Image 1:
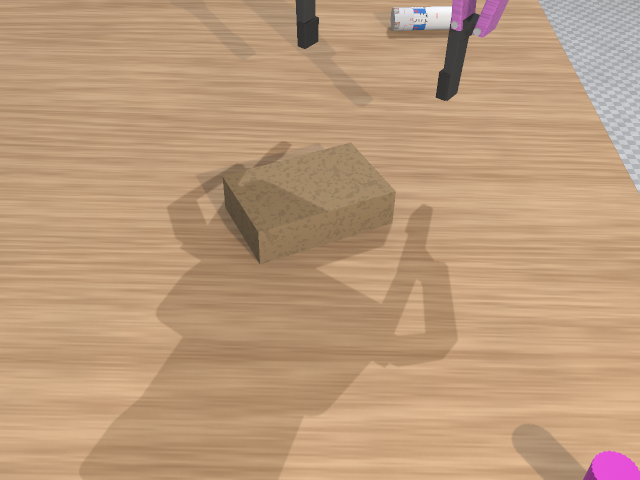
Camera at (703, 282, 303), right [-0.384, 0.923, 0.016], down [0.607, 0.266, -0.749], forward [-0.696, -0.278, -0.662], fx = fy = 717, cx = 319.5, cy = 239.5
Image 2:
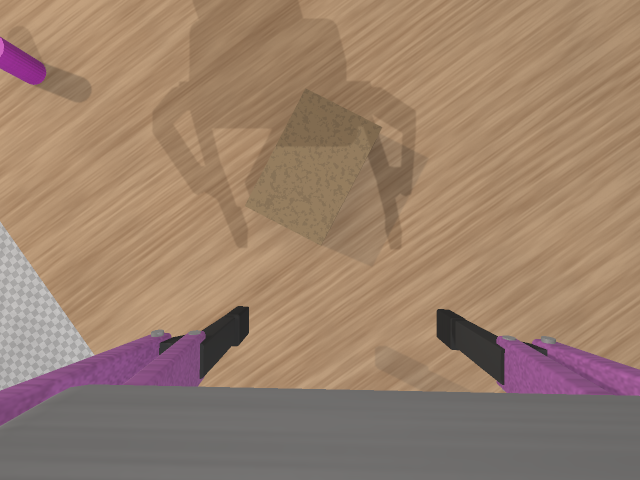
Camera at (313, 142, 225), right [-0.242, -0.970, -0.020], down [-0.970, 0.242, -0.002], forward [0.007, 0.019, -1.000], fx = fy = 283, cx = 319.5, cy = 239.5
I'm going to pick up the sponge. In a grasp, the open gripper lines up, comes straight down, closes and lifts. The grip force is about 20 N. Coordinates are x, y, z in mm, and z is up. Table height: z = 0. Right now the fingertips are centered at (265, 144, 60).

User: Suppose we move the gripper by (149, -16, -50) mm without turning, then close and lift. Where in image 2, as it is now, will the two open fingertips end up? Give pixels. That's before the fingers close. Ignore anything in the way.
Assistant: (240, 107) and (383, 108)

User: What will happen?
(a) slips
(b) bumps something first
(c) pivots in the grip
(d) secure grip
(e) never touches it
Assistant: a
